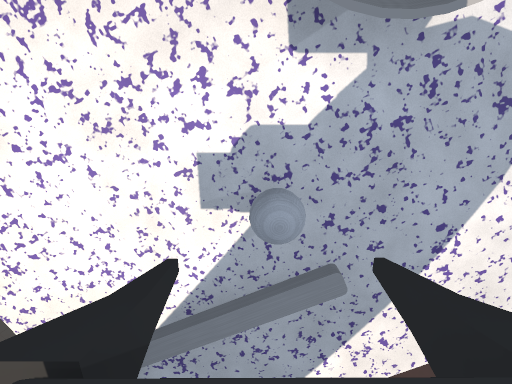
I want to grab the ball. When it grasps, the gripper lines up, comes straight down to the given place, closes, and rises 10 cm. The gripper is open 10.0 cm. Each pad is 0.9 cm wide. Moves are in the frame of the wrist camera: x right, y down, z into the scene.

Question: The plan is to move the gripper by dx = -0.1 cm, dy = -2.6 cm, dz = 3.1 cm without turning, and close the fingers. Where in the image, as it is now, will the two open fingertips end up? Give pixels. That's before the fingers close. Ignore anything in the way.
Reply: [192, 209] and [347, 208]

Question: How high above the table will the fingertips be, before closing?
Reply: 2.1 cm

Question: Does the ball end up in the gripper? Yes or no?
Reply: Yes

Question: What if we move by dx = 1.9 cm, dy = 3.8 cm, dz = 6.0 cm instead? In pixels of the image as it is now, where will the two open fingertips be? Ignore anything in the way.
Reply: [229, 289] and [358, 289]

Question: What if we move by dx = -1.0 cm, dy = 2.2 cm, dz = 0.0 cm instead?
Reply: [159, 307] and [353, 307]

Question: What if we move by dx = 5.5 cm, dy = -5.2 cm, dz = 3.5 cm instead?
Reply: [278, 170] and [429, 169]
